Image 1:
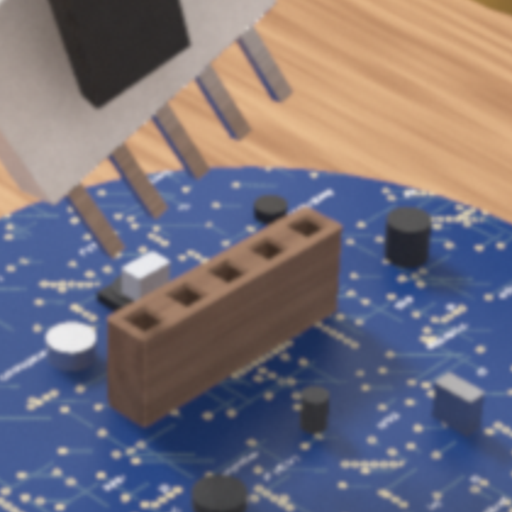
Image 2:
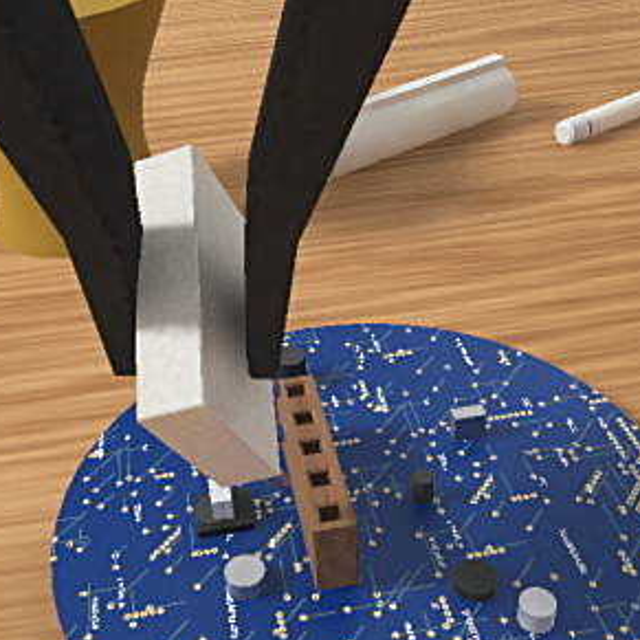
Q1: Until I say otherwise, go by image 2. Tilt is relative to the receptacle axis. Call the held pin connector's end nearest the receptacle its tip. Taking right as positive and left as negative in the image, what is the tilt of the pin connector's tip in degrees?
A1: 18°
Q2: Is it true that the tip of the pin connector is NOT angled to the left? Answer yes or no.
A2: yes
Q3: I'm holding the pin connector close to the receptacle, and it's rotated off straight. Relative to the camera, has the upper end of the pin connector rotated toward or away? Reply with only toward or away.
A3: toward
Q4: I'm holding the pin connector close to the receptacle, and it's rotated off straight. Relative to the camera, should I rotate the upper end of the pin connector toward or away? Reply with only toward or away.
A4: away
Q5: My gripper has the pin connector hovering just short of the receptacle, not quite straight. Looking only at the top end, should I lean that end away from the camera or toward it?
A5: Away from the camera.
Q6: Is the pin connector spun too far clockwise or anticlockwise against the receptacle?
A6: clockwise
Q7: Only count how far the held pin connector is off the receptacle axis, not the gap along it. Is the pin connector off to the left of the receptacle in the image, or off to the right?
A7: It's off to the left.
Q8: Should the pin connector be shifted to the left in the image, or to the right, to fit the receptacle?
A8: It should be shifted to the right.
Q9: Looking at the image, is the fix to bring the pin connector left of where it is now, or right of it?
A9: The fix is to bring it right.
